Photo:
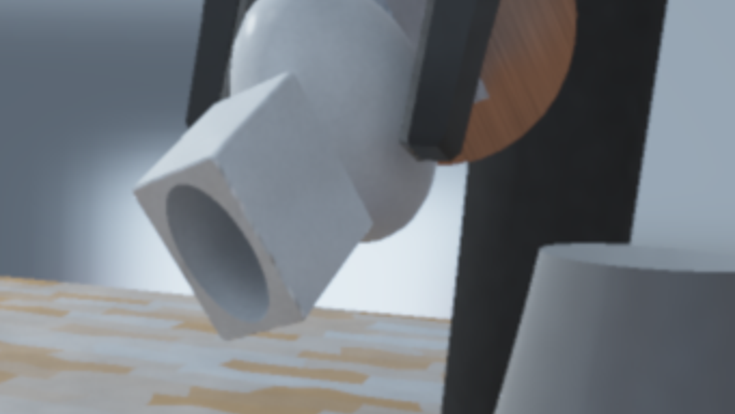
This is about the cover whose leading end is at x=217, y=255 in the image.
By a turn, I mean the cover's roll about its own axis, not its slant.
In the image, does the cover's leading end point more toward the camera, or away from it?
Toward

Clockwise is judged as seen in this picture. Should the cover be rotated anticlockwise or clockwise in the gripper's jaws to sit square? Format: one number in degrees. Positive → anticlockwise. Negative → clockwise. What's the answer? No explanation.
-22.9

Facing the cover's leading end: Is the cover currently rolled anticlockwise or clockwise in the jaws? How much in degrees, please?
22.9 deg anticlockwise

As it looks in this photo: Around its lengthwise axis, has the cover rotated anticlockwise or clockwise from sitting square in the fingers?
Anticlockwise
